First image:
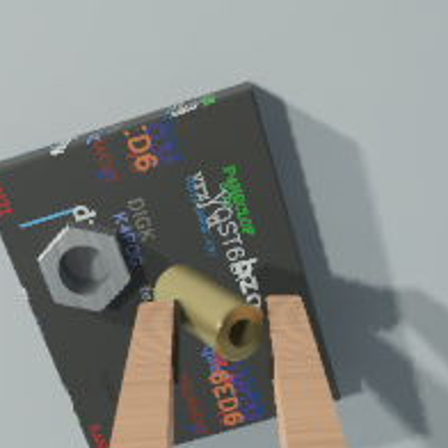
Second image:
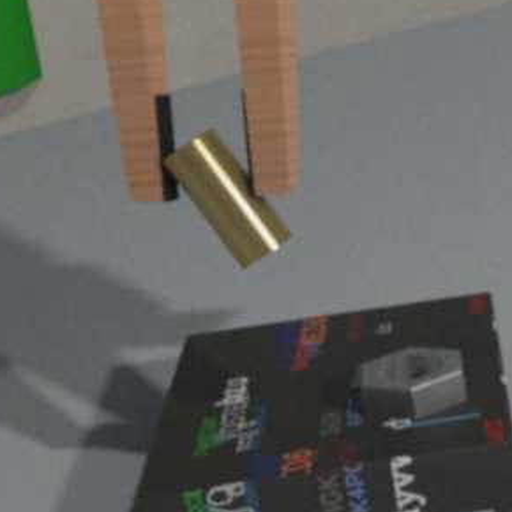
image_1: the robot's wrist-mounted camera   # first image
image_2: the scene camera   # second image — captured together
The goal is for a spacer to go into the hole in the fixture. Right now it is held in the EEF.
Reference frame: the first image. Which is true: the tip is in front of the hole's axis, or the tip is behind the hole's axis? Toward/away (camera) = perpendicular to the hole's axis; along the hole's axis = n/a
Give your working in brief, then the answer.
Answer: The first image: tip at [178, 290], hole at [84, 270]
The second image: tip at [267, 252], hole at [410, 367]
Let g be the gap along the axis, d the offset away from the first image's camera, and s the offset to the right in the first image
s ≈ 22.5 mm
In the first image it looks -3.9 mm out along the axis: 0.34 g + 0.93 d - 0.14 s = -3.9
In the second image it looks 27.7 mm out along the axis: 0.93 g + 0.3 d + 0.22 s = 27.7
Solving: g = 28.0 mm, d = -11.1 mm
So: In front
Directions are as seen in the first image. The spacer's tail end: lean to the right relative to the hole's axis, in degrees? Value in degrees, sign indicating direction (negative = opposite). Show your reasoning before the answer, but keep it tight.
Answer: Tip at [178, 290]
20 mm back along its center line: [224, 321]
If it were straight, that would be at [175, 324]
The difference has a component of 47.3 px to the right
At about 4.96 px/mm, that's 47.3 / 4.96 = 9.5 mm
Its tail end leans asin(9.5 / 20) = 28° that way, so its tip points to the left
So: 28
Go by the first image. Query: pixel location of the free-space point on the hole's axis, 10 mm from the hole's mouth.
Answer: [78, 283]
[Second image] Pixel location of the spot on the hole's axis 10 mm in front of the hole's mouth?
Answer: [404, 322]
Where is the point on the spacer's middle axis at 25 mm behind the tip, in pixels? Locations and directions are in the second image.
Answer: [193, 151]
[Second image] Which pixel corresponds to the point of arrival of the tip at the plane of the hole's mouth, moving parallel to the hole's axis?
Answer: [289, 379]
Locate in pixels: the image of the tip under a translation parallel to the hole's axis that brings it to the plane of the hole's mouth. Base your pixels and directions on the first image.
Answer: [181, 253]
